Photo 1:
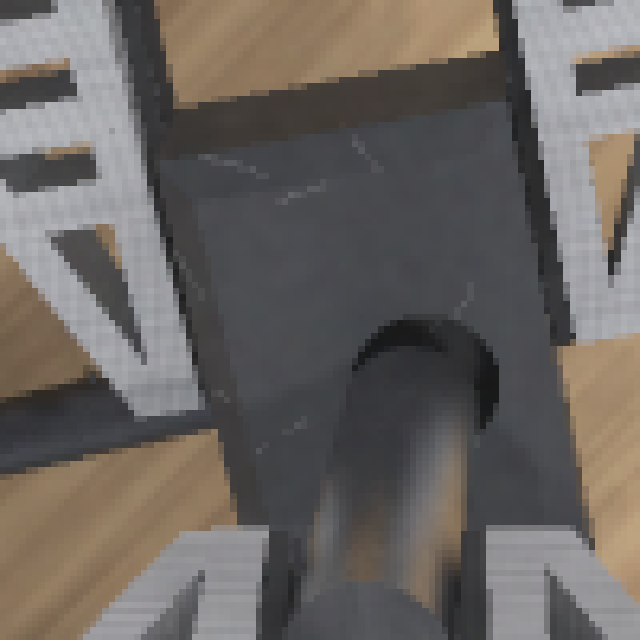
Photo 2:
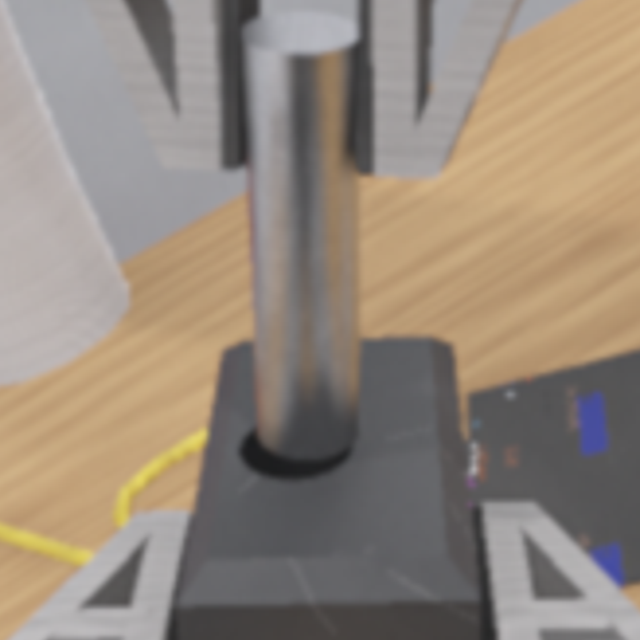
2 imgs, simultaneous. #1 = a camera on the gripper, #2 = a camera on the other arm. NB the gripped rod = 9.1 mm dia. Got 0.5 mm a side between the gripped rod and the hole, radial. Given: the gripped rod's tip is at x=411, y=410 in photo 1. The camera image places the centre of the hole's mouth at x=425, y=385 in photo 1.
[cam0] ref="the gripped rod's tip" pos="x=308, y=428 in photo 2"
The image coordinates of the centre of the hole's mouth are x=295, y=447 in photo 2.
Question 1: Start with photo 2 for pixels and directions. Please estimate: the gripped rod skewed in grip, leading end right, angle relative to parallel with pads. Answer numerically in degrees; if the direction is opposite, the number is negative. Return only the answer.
-2

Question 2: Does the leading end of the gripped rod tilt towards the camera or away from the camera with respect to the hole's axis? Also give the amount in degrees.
3 degrees away

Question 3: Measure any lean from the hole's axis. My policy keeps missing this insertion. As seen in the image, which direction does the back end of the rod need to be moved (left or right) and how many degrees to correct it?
Left, 2 degrees

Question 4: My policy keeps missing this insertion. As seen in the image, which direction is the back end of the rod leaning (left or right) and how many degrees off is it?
Right, 2 degrees

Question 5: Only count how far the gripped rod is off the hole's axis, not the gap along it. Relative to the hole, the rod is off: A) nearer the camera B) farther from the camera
B

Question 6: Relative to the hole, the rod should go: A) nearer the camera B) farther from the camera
A
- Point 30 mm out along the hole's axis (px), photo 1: x=416, y=593
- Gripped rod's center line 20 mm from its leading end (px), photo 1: x=389, y=532
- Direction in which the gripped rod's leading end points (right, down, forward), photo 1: [0.05, -0.27, 0.96]
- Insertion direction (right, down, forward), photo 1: [0.01, -0.31, 0.95]
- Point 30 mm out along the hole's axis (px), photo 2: x=275, y=126
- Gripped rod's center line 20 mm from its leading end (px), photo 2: x=304, y=226
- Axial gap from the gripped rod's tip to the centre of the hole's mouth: 1 mm
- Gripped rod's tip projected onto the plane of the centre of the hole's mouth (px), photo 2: x=309, y=439
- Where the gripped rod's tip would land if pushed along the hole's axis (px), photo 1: x=411, y=403
